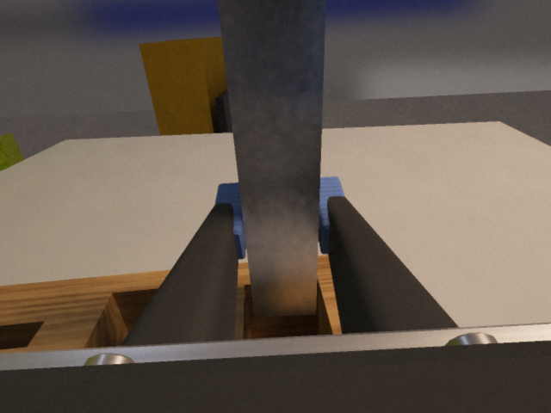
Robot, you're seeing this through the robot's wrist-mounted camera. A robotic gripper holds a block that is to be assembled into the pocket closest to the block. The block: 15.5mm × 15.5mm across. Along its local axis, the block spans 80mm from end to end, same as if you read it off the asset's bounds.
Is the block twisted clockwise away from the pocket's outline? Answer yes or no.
Yes
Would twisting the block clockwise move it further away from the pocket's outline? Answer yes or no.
Yes
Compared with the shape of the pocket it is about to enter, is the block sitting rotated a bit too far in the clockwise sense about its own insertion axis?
Yes
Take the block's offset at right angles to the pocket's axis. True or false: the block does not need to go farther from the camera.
True
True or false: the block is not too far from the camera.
False
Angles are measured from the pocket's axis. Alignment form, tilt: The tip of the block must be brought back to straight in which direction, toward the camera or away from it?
The tip must be brought back 3° toward the camera.
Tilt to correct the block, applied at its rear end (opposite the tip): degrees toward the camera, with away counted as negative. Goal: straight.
-3°
